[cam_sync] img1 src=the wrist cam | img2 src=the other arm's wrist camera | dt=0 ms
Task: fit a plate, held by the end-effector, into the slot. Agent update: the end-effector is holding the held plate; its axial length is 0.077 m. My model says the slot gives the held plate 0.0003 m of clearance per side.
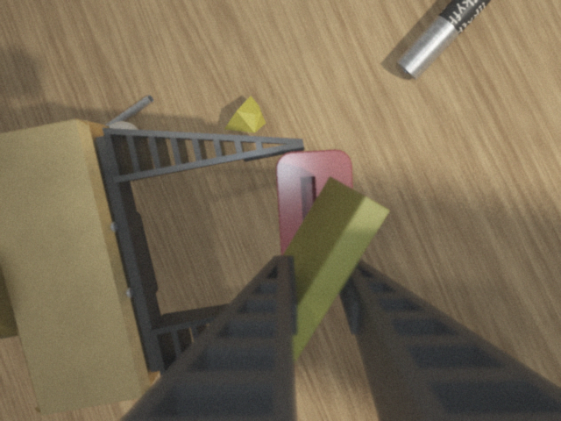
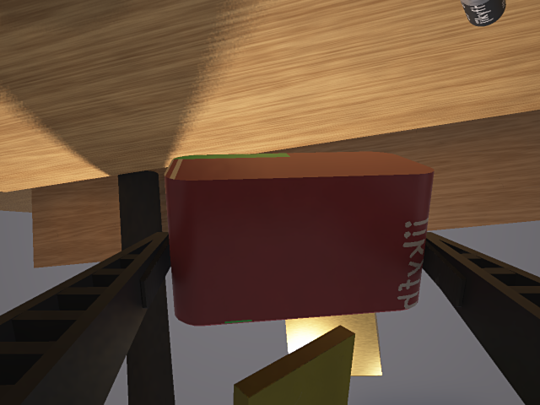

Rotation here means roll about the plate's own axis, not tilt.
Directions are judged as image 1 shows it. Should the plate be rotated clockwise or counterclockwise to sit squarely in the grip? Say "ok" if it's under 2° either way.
Counterclockwise
